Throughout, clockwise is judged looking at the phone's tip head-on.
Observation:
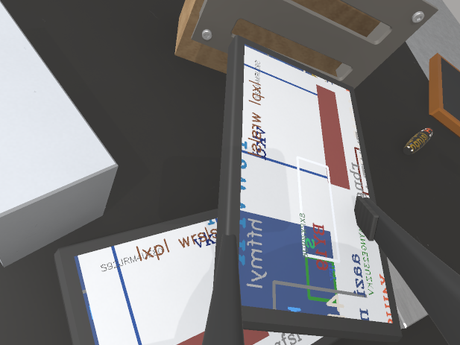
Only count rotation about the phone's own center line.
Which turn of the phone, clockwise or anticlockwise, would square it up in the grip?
clockwise
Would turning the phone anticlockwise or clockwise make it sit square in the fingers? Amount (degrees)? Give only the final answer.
clockwise, 25°
